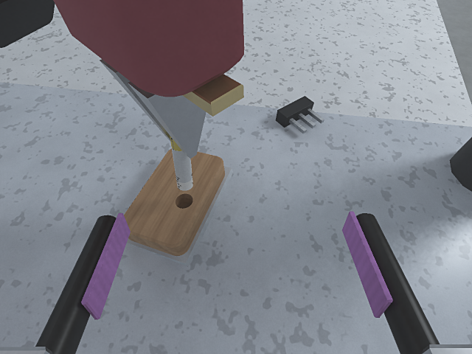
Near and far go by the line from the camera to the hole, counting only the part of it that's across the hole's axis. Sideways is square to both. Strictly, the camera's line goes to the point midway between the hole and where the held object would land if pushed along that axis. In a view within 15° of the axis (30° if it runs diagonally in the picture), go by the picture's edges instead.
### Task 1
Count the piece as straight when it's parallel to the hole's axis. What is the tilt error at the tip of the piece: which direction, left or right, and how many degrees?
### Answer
Left, 9°
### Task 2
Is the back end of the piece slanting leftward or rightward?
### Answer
It slants rightward.
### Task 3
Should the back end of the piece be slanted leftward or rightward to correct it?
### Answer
It should be slanted leftward.
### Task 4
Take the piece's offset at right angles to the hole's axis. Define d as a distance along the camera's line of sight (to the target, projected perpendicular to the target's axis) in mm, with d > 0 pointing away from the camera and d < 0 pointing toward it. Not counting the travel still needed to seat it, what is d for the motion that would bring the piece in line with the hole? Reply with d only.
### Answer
-1.7
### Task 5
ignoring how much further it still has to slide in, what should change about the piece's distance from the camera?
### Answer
make it closer
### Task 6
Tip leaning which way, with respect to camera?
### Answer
Toward the camera.
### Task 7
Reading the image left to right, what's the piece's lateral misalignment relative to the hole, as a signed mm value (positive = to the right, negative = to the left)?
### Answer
+4.2 mm
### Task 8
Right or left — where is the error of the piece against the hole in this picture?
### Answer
Right
